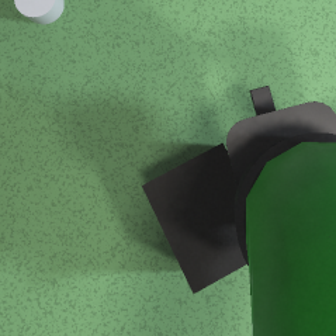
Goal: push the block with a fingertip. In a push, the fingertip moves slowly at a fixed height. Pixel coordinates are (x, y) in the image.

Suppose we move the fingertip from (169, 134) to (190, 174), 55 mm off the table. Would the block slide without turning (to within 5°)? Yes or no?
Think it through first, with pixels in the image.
In the image, it goes mostly down.
The center of mass is at (210, 211).
The push's line passes through the center of mass.
Pushing down, through the center of mass, slides it with almost no turn.
Answer: Yes
